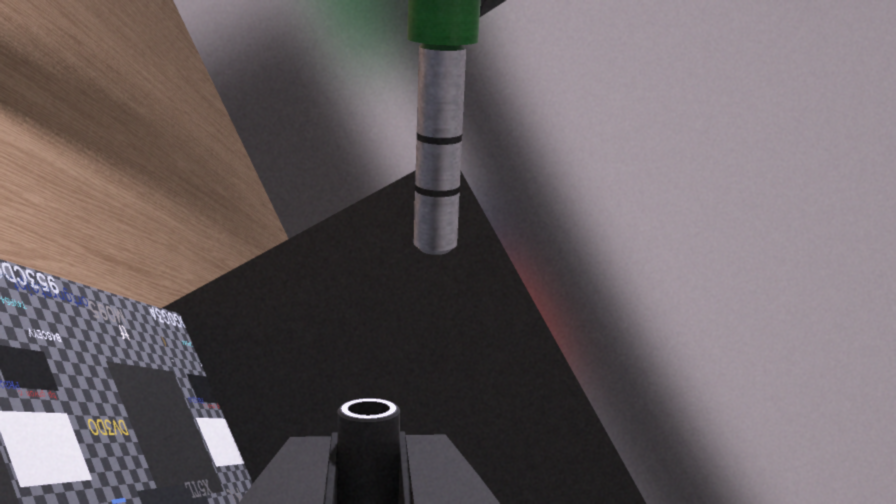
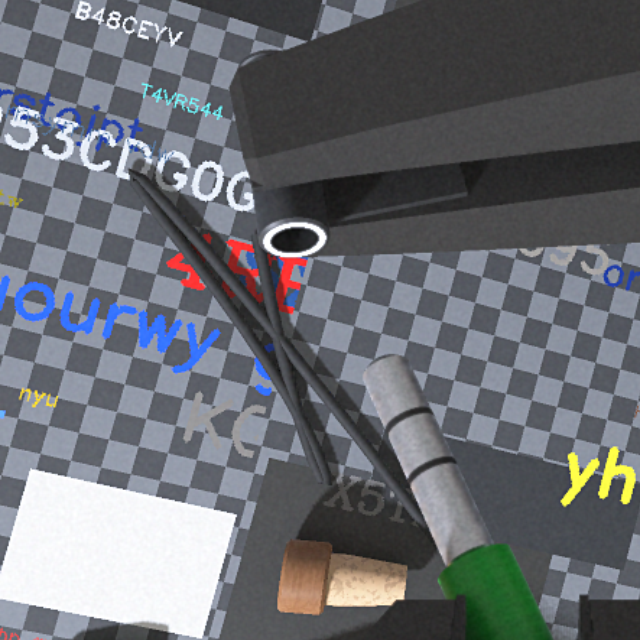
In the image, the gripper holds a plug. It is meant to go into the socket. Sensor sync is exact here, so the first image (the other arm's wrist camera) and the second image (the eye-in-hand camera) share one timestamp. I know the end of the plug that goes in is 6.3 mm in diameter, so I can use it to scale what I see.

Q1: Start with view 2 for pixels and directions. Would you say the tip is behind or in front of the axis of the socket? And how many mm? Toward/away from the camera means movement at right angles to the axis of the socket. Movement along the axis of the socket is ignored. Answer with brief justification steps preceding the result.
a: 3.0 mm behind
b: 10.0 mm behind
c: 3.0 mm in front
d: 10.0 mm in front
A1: View 2: tip at (383, 363), socket at (294, 240)
View 1: tip at (435, 248), socket at (368, 408)
Let g be the gap along the axis, d the offset away from view 2's camera, and s the offset to the right in view 2
s ≈ 9.1 mm
In view 2 it looks 17.3 mm out along the axis: 0.83 g + 0.56 d - 0.02 s = 17.3
In view 1 it looks 9.5 mm across the axis (right is positive): -1.0 d - 0.05 s = 9.5
Solving: g = 27.8 mm, d = -10.0 mm
So: d
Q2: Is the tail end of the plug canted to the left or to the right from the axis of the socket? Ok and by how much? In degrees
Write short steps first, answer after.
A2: Tip at (383, 363)
30 mm back along its center line: (474, 564)
If it were straight, that would be at (420, 581)
The difference has a component of 55.7 px to the right
At about 8.45 px/mm, that's 55.7 / 8.45 = 6.6 mm
Its tail end leans asin(6.6 / 30) = 13° that way, so its tip points to the left
So: right, 13°
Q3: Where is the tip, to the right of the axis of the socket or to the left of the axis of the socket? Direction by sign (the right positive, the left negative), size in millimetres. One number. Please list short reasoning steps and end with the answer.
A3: Tip at (383, 363), socket at (294, 240)
Gap along the axis ≈ 27.8 mm
Pushed straight in, it lands at (353, 192)
Its miss has a component of 65.1 px to the right
Scale that way ≈ 7.18 px/mm
Offset = 65.1 / 7.18 = 9.1 mm
So: 9.1
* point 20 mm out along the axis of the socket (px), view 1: (369, 287)
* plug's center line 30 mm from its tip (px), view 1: (442, 40)
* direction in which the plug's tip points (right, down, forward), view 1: [-0.04, 0.93, 0.37]
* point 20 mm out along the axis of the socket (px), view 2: (311, 358)
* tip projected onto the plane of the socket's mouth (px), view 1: (431, 429)
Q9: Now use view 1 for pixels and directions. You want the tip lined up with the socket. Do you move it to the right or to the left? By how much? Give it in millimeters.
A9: left, 9.8 mm
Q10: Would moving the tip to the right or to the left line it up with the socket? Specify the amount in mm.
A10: left, 9.8 mm
